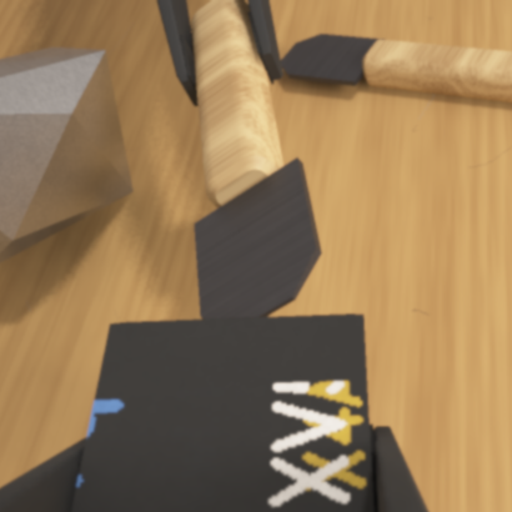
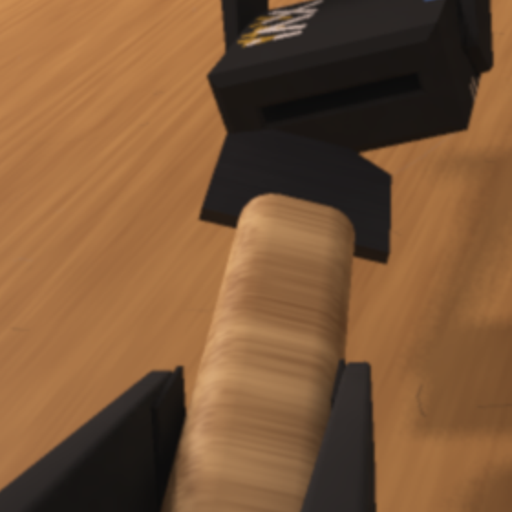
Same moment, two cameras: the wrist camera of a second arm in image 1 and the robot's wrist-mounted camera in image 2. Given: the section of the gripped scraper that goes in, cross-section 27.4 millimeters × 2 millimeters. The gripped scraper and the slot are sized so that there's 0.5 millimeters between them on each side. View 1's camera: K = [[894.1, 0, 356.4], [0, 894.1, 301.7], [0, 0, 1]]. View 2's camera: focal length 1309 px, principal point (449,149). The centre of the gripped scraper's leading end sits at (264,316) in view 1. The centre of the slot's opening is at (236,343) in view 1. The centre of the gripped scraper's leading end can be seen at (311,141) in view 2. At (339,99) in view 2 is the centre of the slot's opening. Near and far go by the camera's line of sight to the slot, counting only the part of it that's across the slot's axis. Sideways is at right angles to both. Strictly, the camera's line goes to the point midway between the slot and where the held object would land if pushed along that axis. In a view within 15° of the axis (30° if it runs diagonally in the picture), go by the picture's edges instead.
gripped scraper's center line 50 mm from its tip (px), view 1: (242,154)
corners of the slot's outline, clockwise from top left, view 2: (259,109), (416,73), (420,90), (265,125)
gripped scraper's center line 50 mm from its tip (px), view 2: (286,283)
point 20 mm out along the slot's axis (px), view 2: (316,144)
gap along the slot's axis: 9 mm
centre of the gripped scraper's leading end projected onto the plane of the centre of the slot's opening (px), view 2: (322,121)
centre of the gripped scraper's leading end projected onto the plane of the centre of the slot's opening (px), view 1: (262,354)
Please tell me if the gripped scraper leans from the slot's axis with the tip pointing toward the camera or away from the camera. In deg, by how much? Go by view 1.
toward, 3°
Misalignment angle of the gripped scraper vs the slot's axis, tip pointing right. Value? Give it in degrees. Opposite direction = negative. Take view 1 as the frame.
8
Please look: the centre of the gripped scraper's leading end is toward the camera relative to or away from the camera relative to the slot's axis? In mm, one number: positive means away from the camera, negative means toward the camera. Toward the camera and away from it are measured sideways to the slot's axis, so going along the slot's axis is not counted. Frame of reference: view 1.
3
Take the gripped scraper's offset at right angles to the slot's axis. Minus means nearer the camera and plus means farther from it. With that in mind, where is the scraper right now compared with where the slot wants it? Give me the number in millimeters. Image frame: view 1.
+3 mm
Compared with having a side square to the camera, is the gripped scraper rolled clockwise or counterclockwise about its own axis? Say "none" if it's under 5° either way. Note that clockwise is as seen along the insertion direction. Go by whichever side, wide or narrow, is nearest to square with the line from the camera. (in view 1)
clockwise
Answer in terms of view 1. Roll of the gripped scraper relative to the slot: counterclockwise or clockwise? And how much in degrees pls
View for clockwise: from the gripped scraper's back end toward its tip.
clockwise, 31°
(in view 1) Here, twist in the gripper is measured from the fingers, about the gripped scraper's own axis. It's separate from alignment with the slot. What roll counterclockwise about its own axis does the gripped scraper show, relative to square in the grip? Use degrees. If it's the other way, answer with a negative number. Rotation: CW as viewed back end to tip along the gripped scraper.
-18
